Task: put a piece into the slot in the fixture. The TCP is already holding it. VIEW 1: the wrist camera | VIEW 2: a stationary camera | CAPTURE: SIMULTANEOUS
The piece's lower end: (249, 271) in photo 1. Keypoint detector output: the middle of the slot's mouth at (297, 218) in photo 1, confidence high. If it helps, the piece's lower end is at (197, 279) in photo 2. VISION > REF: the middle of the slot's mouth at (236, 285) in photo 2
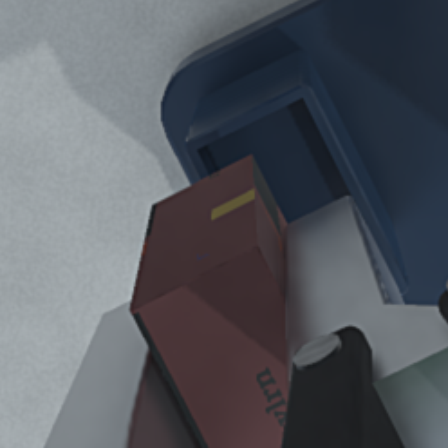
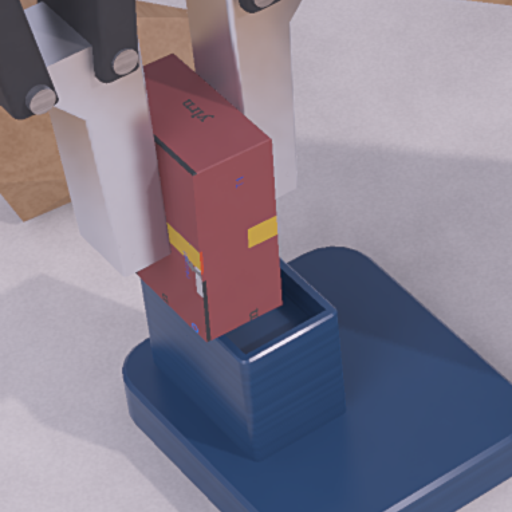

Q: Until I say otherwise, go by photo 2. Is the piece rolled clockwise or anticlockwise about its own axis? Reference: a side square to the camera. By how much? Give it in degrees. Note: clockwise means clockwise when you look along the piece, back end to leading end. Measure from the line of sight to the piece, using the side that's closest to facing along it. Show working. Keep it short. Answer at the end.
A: Across its leading end, its midline runs from (159, 297) to (234, 260)
Square to the camera, that would run from (152, 283) to (241, 275)
So it's rolled about 30° anticlockwise
So: anticlockwise, 30°
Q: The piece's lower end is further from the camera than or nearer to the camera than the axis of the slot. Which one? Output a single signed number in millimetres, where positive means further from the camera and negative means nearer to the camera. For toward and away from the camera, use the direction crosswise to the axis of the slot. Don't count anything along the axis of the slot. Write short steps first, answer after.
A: Photo 2: leading end at (197, 279), slot at (236, 285)
Photo 1: leading end at (249, 271), slot at (297, 218)
Let g be the gap along the axis, d the offset away from photo 2's camera, and s the offset to the right in photo 2
s ≈ -6.6 mm
In photo 2 it looks 1.9 mm out along the axis: 0.73 g + 0.69 d + 0.01 s = 1.9
In photo 1 it looks 7.0 mm out along the axis: 0.33 g - 0.94 d + 0.07 s = 7.0
Solving: g = 7.7 mm, d = -5.3 mm
So: -5.3
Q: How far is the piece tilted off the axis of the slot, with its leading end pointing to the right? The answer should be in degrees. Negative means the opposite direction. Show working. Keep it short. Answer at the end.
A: Leading end at (197, 279)
30 mm back along its center line: (185, 147)
If it were straight, that would be at (178, 151)
The difference has a component of 7.4 px to the right
At about 6.0 px/mm, that's 7.4 / 6.0 = 1.2 mm
Its back end leans asin(1.2 / 30) = 2° that way, so its leading end points to the left
So: -2
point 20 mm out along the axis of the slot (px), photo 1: (299, 270)
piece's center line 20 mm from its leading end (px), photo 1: (251, 330)
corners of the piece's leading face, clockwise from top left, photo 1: (151, 204), (251, 153), (345, 338), (246, 388)
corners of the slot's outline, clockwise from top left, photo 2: (147, 260), (227, 218), (326, 309), (245, 354)
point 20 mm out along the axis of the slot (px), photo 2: (225, 202)
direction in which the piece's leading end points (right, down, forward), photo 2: [-0.04, 0.75, 0.65]
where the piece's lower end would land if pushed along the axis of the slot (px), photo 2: (201, 310)
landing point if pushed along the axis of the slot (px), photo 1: (250, 251)
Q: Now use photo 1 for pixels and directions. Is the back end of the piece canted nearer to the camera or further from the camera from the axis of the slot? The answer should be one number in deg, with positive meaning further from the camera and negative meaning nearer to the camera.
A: -1
